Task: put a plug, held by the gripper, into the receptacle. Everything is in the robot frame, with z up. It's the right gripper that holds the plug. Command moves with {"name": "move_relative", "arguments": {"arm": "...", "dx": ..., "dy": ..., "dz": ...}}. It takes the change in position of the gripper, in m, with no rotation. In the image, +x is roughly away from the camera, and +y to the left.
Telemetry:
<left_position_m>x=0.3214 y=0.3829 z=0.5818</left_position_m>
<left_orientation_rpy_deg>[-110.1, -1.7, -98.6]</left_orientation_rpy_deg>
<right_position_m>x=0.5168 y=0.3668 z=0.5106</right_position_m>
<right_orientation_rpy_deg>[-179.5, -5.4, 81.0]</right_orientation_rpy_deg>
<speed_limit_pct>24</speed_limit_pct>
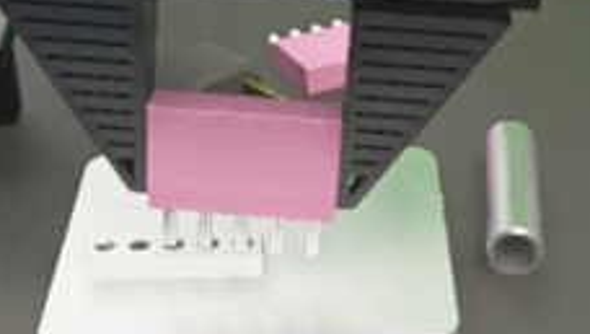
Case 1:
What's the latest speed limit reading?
24%

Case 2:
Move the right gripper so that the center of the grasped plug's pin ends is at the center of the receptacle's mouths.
{"name": "move_relative", "arguments": {"arm": "right", "dx": 0.0094, "dy": 0.0150, "dz": -0.0035}}
